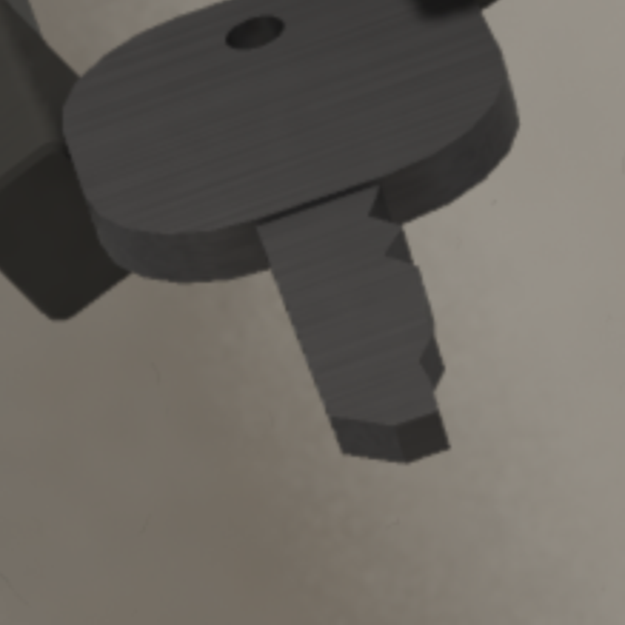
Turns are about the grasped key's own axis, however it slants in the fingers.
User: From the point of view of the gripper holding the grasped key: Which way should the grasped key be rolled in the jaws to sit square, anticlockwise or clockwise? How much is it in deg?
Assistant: Clockwise, 20°

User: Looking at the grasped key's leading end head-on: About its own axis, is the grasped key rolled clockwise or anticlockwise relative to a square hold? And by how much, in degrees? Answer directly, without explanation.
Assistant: Clockwise, 20°

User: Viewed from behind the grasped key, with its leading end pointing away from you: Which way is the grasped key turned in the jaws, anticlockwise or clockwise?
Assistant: Anticlockwise
